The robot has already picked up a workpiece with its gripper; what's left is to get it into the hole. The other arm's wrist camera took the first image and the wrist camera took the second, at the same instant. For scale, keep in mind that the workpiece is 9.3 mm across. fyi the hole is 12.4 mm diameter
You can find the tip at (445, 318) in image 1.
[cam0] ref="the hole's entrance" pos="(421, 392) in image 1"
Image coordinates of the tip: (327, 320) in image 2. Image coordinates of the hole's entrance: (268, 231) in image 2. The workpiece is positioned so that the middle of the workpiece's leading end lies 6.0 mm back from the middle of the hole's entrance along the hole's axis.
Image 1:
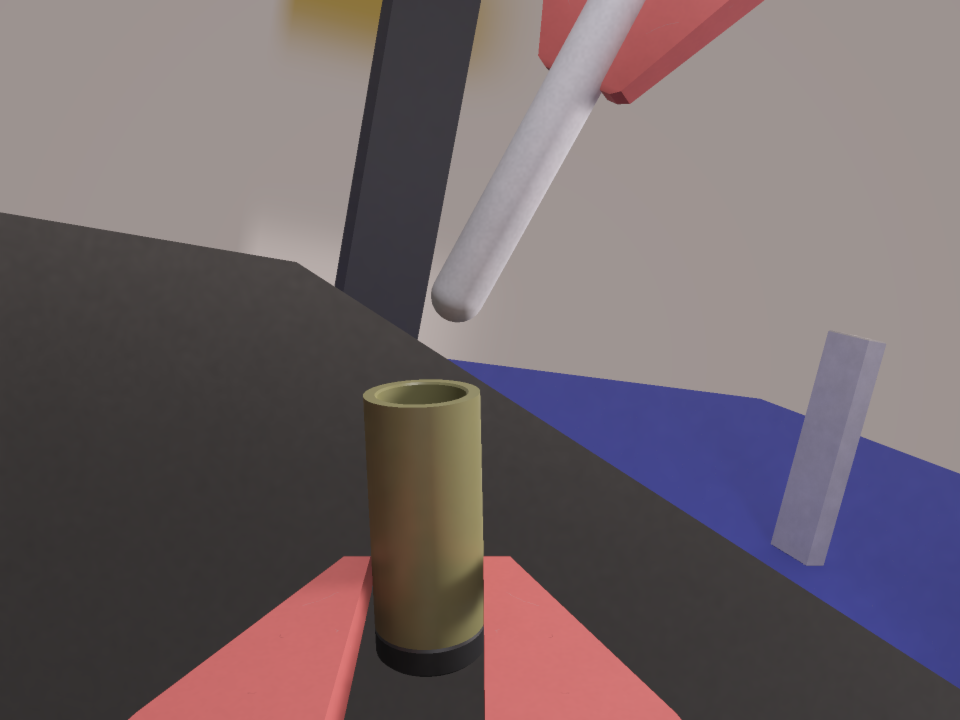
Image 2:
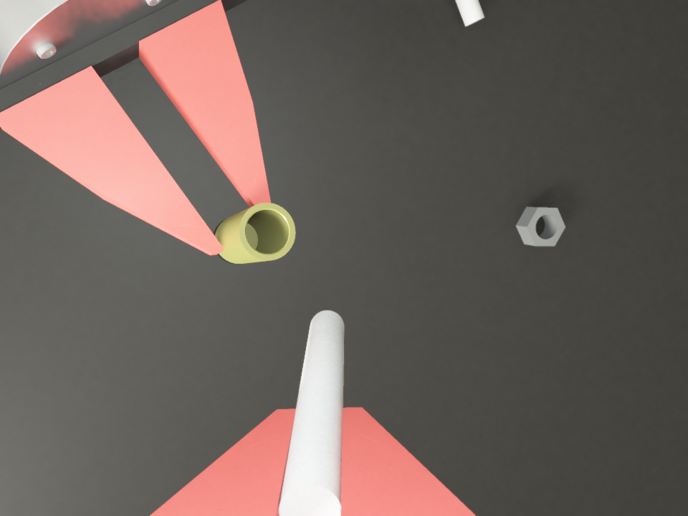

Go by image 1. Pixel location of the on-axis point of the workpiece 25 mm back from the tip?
(515, 190)
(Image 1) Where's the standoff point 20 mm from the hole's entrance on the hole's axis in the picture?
(416, 247)
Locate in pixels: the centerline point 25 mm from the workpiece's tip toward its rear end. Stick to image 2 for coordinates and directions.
(324, 361)
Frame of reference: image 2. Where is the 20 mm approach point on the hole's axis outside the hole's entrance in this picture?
(290, 225)
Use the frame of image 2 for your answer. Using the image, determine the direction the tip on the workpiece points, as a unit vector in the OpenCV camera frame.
[0.01, -0.27, 0.96]
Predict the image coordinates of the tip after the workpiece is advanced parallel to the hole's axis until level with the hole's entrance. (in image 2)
(319, 319)
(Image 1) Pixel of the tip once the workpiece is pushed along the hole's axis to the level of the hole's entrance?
(446, 352)
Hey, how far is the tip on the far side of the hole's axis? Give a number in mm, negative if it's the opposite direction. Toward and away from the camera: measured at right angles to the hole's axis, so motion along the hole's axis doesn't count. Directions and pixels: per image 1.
29.1
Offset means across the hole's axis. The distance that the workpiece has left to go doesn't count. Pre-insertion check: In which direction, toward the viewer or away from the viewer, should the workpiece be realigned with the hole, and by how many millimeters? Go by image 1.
Toward the viewer, 29.1 mm
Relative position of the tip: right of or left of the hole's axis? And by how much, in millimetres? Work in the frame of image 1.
4.0 mm right
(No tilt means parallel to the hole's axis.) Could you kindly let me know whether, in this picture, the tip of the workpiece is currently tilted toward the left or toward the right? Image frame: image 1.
The tip is tilted toward the left.
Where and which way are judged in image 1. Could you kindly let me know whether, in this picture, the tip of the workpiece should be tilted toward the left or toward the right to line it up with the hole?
The tip should be tilted toward the right.
